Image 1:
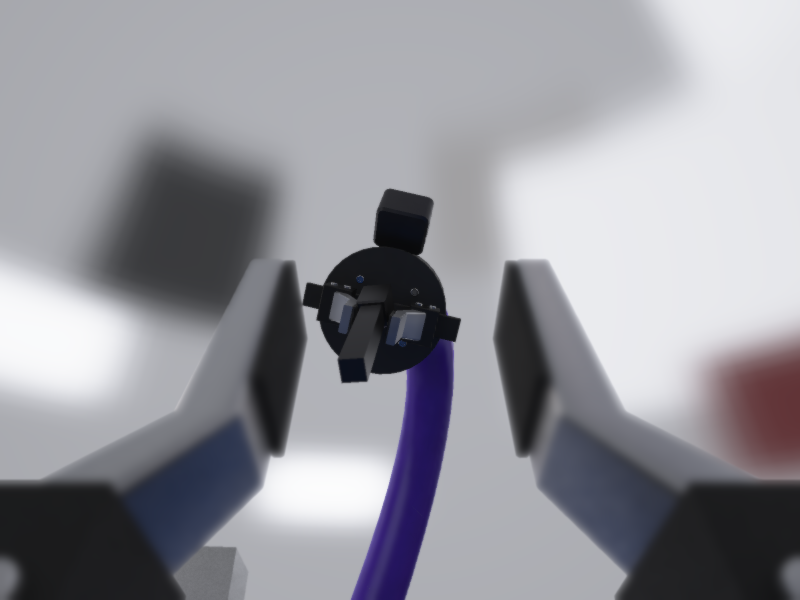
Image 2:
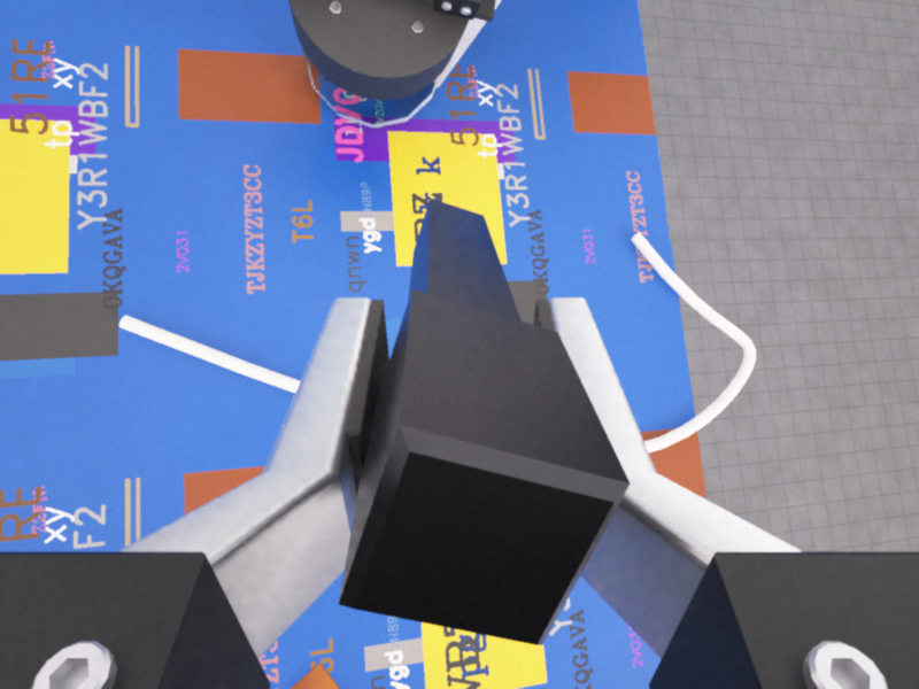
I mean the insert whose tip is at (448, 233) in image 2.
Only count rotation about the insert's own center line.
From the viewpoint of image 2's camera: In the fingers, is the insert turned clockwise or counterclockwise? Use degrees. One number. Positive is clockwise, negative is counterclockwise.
+18

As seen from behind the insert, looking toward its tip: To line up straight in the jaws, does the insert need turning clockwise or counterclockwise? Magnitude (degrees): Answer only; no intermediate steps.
18 deg counterclockwise

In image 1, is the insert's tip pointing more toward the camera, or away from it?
Toward

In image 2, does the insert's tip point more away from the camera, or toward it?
Away

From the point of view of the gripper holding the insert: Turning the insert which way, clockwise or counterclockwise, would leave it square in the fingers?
Counterclockwise
